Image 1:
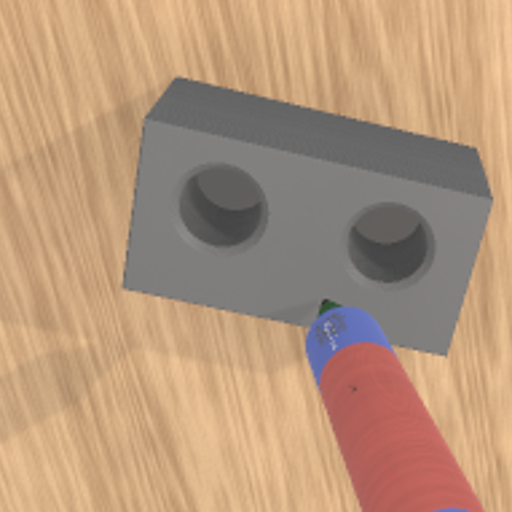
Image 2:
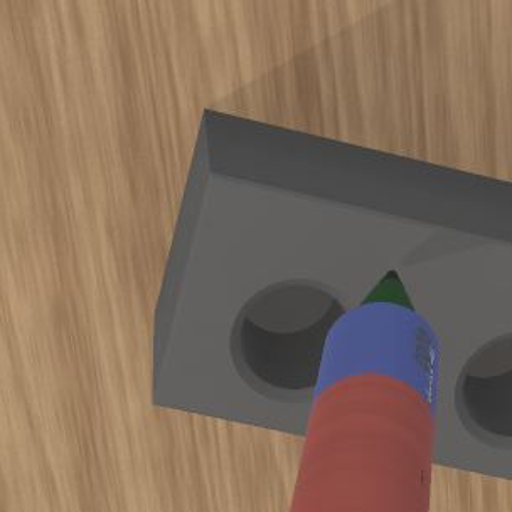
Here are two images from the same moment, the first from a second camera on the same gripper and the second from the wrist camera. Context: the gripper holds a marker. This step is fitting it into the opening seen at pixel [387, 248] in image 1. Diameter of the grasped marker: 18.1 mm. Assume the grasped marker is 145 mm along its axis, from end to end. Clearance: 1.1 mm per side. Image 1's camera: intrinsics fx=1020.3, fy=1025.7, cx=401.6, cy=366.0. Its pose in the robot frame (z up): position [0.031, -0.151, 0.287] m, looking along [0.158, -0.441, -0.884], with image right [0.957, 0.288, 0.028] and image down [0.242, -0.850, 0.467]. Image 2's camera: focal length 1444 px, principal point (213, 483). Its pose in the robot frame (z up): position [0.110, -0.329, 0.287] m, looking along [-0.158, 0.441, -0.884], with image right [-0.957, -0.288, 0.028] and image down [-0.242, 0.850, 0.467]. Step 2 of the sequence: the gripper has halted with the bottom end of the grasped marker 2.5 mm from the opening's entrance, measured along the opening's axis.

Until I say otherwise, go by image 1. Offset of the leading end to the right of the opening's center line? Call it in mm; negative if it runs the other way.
-15.3
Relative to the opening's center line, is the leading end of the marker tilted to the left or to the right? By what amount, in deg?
10° left
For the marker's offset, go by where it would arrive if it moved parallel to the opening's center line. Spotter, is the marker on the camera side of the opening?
No
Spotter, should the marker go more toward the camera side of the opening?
Yes
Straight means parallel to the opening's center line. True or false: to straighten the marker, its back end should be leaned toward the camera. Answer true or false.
false
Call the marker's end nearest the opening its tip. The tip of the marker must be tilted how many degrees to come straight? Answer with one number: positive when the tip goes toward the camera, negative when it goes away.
+6°
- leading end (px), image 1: (325, 302)
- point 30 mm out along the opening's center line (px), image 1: (389, 297)
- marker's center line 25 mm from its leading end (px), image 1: (341, 336)
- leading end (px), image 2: (392, 274)
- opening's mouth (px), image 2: (297, 342)
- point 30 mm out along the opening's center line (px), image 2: (311, 412)
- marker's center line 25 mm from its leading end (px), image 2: (383, 340)
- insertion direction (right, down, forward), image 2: [-0.03, -0.47, 0.88]
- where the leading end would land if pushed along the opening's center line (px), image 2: (390, 270)
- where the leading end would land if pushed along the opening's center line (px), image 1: (325, 298)
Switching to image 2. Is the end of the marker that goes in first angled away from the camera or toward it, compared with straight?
toward
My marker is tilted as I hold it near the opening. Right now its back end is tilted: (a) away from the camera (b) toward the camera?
a
